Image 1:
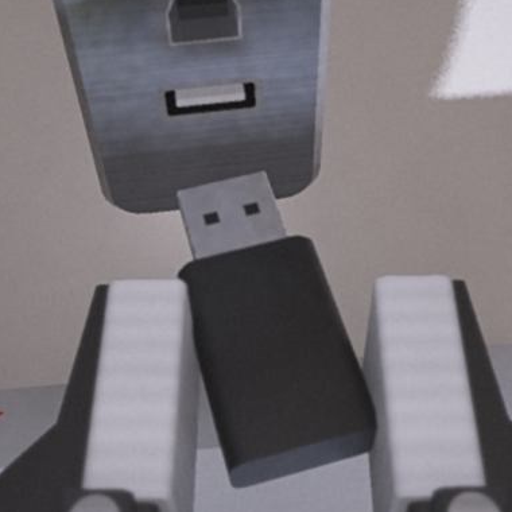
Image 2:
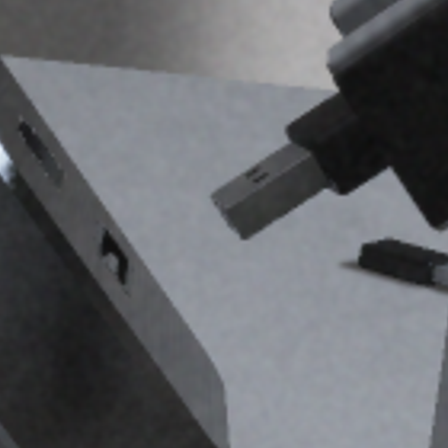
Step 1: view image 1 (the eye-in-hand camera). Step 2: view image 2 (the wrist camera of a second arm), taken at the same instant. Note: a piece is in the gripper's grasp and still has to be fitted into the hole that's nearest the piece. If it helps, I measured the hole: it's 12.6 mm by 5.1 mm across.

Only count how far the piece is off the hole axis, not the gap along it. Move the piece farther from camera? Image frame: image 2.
No
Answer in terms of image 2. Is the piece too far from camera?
Yes
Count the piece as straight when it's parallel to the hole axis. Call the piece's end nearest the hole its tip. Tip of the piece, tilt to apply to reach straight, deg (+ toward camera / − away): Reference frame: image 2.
-8°
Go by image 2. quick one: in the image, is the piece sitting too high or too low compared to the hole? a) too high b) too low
b
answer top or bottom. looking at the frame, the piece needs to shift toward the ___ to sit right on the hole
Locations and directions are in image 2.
top
